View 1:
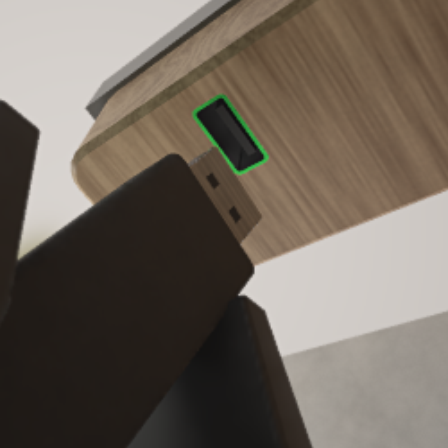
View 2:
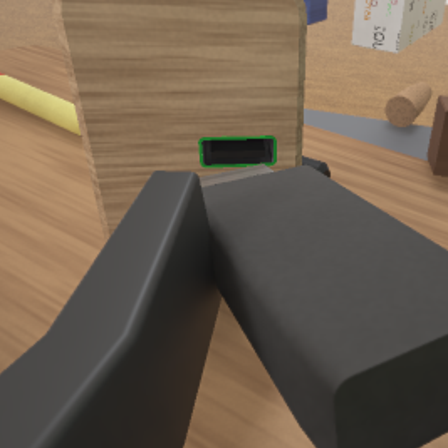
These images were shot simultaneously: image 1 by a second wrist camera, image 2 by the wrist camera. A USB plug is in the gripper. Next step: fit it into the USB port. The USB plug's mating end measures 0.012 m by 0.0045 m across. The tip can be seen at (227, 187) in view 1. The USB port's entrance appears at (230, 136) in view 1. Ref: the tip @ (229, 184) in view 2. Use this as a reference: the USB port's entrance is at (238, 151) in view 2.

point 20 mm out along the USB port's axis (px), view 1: (217, 207)
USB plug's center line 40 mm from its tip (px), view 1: (48, 362)
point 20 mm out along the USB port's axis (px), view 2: (244, 213)
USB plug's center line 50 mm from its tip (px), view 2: (426, 378)
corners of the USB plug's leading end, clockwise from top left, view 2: (188, 178), (264, 163), (267, 189), (194, 206)
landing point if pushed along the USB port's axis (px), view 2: (227, 149)
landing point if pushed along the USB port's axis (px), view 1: (234, 146)
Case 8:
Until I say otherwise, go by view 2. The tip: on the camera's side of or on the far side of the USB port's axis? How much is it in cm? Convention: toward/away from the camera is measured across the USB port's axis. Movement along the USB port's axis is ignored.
camera's side, 0.05 cm
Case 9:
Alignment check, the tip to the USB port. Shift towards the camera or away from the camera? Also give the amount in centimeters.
away, 0.05 cm
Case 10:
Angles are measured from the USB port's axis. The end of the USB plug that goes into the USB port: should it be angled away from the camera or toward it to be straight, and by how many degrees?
Toward the camera, 11°
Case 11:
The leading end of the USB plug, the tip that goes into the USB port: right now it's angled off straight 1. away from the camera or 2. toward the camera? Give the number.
1
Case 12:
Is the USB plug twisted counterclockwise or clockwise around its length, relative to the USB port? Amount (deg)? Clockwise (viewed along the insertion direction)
counterclockwise, 4°
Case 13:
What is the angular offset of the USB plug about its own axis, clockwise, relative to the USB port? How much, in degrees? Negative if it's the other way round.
-4
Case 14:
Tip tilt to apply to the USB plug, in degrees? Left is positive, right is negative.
-16°
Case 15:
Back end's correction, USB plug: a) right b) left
b
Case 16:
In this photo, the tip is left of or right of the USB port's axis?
left
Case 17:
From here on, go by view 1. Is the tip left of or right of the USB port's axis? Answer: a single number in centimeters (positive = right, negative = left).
0.09
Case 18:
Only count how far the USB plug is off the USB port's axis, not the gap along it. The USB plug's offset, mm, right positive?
0.9 mm
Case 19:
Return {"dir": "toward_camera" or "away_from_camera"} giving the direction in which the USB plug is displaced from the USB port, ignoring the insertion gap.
{"dir": "away_from_camera"}
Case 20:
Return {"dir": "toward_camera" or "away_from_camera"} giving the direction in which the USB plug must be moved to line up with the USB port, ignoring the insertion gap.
{"dir": "toward_camera"}
